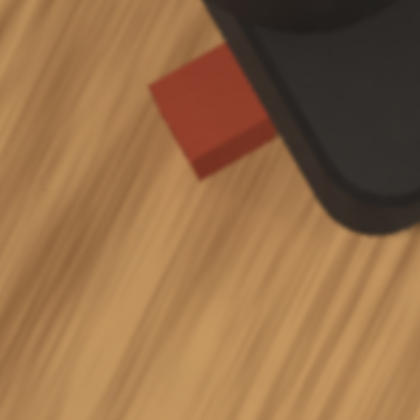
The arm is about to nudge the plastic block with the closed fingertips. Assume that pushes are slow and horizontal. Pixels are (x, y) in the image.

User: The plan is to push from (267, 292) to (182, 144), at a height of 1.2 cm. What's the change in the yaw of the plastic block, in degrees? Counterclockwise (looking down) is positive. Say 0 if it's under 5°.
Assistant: -36
